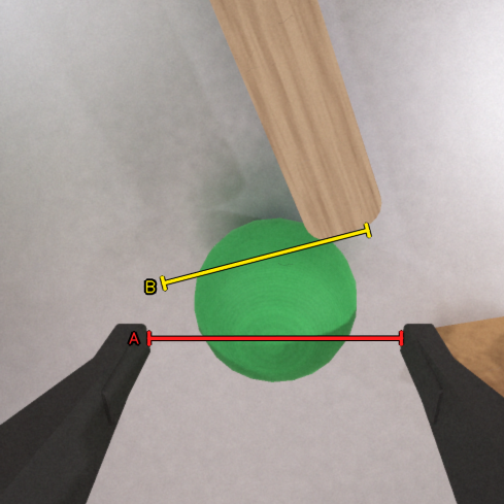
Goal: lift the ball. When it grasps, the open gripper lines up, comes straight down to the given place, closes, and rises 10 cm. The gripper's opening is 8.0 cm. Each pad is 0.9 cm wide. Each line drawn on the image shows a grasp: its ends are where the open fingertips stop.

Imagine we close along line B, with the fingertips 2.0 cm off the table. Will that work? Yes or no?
Yes
